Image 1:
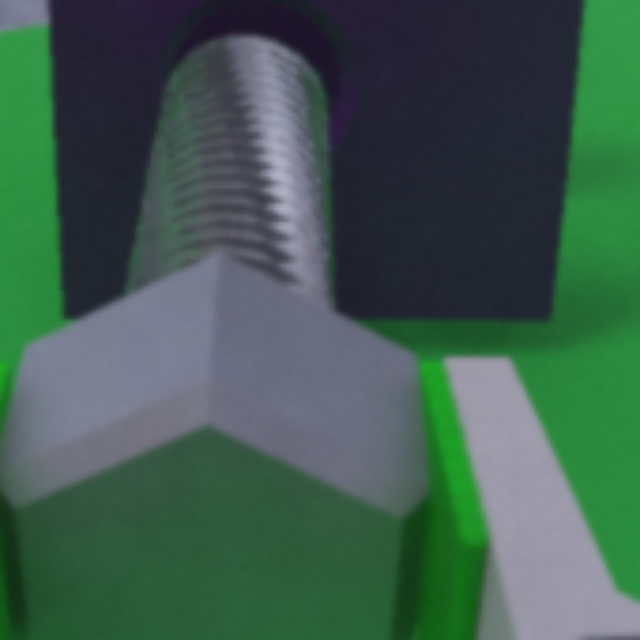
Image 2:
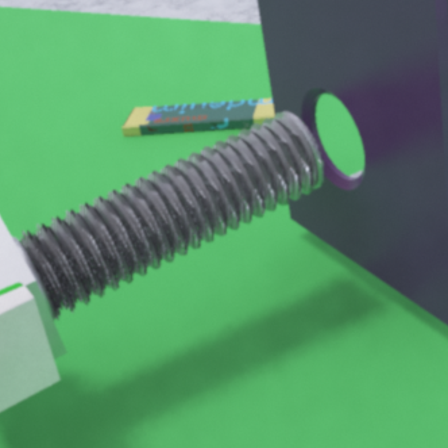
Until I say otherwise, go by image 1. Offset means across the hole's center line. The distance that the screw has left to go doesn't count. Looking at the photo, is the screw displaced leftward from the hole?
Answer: Yes

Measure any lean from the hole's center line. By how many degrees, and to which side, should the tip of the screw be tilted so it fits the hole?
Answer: 3° to the left

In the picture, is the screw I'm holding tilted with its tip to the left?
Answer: No

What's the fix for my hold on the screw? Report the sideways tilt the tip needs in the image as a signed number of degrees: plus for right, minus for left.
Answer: -3°

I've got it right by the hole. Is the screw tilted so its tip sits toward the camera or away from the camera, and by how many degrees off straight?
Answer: Tip toward the camera, 5°

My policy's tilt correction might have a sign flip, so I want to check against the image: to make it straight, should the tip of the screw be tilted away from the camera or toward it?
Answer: The tip should be tilted away from the camera.

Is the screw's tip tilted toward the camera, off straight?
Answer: Yes.
